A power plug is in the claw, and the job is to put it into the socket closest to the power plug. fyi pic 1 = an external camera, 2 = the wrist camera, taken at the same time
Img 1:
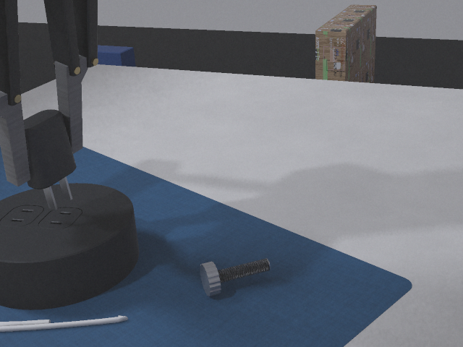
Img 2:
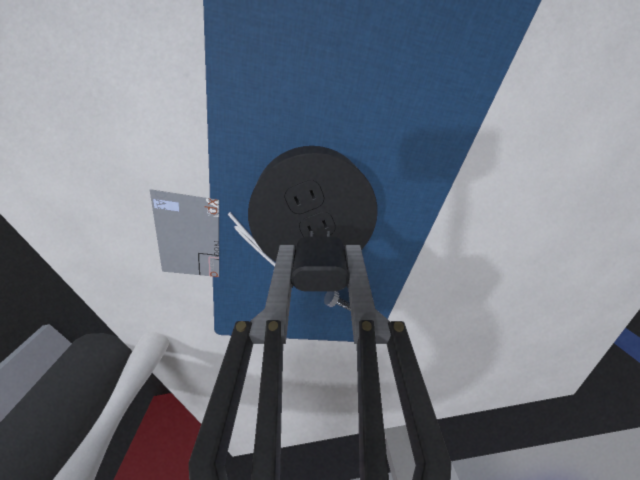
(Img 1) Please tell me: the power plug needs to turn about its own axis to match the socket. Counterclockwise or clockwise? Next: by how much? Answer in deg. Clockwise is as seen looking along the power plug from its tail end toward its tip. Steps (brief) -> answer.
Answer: Across its tip, its midline runs from [52, 209] to [69, 198]
Matched to the socket, that would run from [55, 210] to [65, 198]
So it's rolled about 21° clockwise
Answer: Counterclockwise, 21°
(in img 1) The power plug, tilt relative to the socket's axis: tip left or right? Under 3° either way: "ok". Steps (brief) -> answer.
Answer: Tip at [61, 204]
50 mm back along its center line: [39, 131]
If it were straight, that would be at [47, 128]
The difference has a component of 8.1 px left
At about 1.77 px/mm, that's 8.1 / 1.77 = 4.6 mm
Its tail end leans asin(4.6 / 50) = 5° that way, so its tip points right
Answer: Right
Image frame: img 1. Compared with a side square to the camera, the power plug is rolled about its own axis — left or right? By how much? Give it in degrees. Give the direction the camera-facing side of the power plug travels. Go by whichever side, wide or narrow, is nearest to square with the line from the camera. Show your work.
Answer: Across its tip, its midline runs from [52, 209] to [69, 198]
Square to the camera, that would run from [49, 207] to [72, 200]
So it's rolled about 36° right
Answer: Right, 36°
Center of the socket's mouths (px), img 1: [60, 217]
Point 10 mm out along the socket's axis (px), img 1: [58, 203]
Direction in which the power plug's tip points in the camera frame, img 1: [0.13, 0.88, 0.45]
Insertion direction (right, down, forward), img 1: [0.05, 0.91, 0.40]
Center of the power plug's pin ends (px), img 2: [319, 234]
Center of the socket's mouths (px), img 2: [317, 227]
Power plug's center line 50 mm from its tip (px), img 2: [319, 272]
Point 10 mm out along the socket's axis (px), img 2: [318, 233]
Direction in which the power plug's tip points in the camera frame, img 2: [0.00, -0.48, 0.88]
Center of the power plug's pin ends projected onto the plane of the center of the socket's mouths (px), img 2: [318, 228]
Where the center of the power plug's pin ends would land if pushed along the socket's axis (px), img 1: [63, 217]
